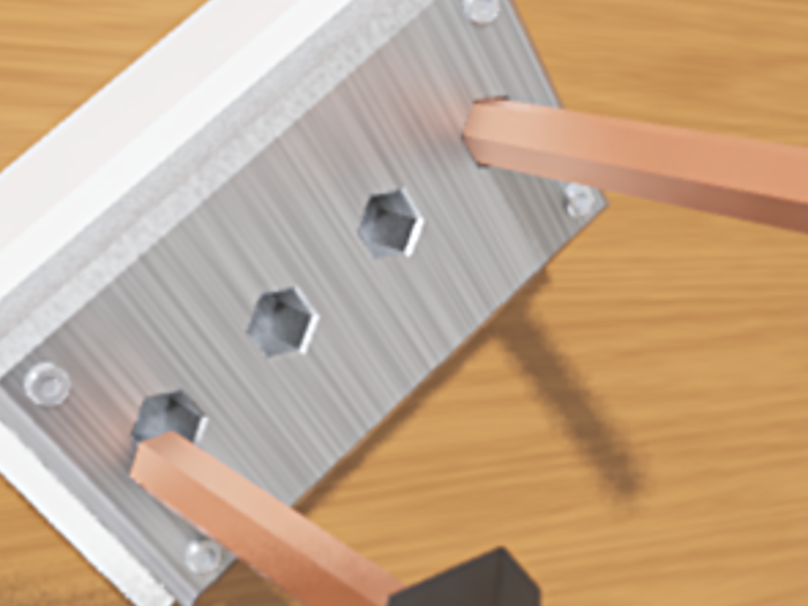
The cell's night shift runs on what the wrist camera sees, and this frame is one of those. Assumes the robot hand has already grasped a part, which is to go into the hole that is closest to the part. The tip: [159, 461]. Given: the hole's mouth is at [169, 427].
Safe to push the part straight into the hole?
No. Tilt the part's back end 7° to the left and 7° toward the top of the picture, pivoting on its tip. Turn it 4° clockwise, as seen from its back end. Move the part 1.9 mm to the right and 3.3 mm toward the top of the picture. Then slide it straight in.
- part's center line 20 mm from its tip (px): [265, 534]
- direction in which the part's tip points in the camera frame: [-0.69, -0.42, 0.59]
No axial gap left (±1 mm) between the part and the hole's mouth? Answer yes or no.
yes
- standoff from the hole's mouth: 0.7 mm
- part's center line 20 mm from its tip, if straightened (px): [241, 520]
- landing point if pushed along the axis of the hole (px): [156, 459]
